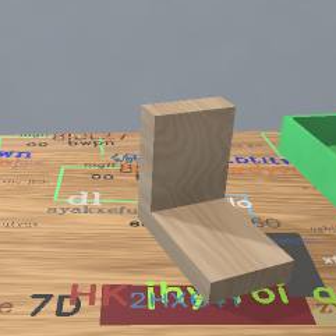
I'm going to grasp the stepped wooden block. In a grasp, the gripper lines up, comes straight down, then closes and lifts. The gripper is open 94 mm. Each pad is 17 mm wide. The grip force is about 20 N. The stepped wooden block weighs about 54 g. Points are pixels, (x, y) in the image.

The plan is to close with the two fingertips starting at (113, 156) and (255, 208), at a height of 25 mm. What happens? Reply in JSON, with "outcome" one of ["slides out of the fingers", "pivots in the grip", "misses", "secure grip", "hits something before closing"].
{"outcome": "secure grip"}
